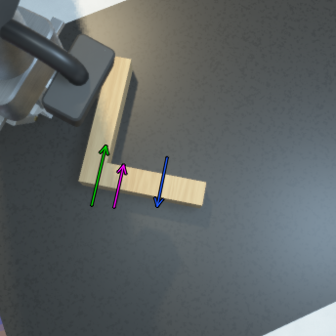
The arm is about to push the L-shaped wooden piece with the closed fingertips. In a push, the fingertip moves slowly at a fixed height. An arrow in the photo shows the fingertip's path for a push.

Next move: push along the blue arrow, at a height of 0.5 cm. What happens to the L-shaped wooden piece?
It slides, and turns clockwise by about 20° (seen from above).
